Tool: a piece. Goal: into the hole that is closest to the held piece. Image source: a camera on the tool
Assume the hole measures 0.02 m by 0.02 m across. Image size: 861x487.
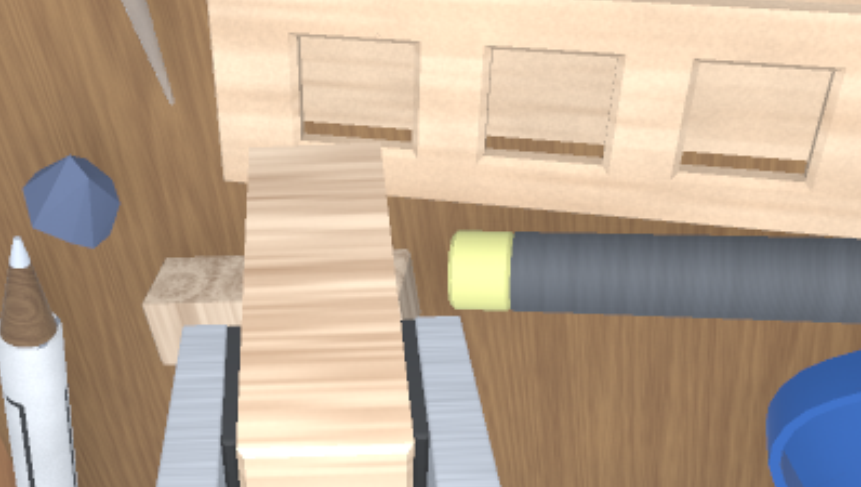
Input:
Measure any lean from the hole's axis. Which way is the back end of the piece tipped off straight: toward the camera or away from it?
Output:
The back end is tipped toward the camera.
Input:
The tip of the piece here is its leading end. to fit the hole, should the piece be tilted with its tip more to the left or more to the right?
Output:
right
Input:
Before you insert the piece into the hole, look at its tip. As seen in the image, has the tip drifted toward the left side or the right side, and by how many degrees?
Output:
The left side, 13 degrees
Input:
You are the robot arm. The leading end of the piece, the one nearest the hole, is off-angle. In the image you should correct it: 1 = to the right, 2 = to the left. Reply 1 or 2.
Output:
1
